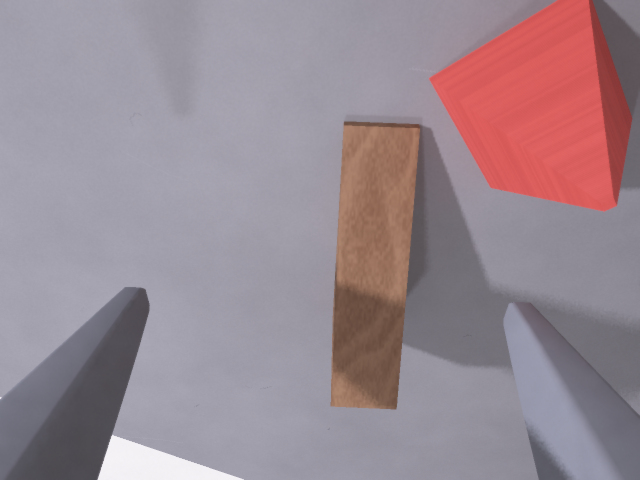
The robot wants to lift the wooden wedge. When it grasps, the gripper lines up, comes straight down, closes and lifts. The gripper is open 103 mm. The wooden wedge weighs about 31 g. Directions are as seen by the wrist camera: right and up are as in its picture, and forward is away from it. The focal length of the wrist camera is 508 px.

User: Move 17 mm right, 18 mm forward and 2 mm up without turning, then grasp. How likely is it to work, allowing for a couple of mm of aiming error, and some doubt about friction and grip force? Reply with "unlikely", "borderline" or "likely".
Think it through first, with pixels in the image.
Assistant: Open fingertips: [218, 284] and [538, 296]
Their height above the table: 32 mm
Way in: clear.
Between the pads: nothing. They close 8 mm short of it.
Answer: unlikely

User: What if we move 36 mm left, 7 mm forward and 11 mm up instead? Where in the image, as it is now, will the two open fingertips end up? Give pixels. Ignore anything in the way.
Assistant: [37, 257] and [378, 269]

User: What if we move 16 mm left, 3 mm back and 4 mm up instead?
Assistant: [86, 284] and [452, 298]

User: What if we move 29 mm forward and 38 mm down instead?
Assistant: [176, 398] and [475, 411]

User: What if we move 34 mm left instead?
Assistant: [31, 297] and [388, 311]

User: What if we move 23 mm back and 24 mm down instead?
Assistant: [115, 406] and [541, 425]

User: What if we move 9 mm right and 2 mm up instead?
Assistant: [179, 289] and [538, 303]

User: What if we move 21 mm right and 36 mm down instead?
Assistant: [221, 421] and [580, 436]
